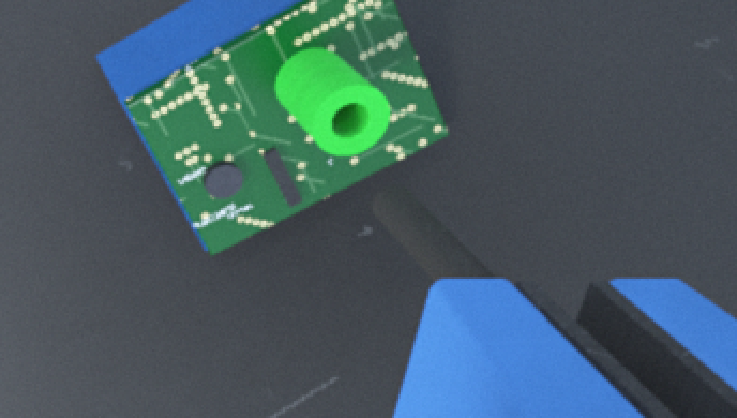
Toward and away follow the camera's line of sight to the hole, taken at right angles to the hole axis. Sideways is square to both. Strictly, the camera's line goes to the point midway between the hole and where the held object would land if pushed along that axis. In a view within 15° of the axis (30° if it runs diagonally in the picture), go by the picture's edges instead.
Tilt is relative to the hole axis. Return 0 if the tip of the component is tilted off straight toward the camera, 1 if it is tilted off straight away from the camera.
1
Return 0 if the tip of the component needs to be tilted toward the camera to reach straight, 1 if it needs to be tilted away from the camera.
0
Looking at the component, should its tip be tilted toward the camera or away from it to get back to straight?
toward
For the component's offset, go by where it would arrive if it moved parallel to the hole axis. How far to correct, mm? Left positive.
-3.3 mm
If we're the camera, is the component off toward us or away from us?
away from us
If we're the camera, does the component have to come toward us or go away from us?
toward us
